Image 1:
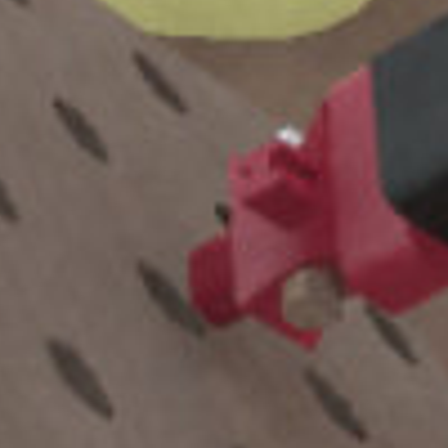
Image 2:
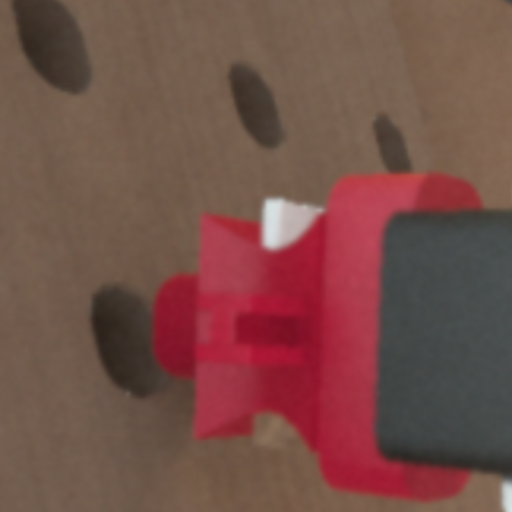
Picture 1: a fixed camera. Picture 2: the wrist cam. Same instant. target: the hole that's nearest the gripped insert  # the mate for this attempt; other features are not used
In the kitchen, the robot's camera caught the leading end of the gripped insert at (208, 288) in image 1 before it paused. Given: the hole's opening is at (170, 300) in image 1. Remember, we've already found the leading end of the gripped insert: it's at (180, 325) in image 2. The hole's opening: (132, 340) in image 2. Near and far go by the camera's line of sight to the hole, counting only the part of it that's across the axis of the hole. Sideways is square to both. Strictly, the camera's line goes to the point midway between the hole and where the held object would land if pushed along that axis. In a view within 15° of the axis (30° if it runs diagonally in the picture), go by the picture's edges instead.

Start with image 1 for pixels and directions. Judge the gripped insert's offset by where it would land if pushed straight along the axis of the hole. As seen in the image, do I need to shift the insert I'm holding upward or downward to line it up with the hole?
upward
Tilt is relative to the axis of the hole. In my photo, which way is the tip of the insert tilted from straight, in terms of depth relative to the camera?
Away from the camera
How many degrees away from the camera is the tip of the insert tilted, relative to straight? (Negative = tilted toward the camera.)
17.8°
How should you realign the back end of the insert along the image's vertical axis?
Tilt it up
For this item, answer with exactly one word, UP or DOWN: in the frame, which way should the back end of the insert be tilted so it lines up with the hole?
UP
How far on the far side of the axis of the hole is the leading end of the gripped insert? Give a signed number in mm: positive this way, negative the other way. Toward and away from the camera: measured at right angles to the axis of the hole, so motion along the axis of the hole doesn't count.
3
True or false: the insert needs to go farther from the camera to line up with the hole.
False
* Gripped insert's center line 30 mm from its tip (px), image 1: (409, 174)
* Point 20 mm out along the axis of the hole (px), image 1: (292, 179)
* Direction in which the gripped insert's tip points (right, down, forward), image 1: [-0.71, 0.35, 0.61]
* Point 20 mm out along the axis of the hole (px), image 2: (277, 271)
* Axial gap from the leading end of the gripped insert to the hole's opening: 3 mm
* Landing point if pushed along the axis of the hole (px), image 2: (157, 336)
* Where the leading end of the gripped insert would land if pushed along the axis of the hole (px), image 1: (188, 308)
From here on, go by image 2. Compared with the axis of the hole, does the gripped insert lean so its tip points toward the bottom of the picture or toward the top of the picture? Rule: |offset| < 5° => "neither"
Up
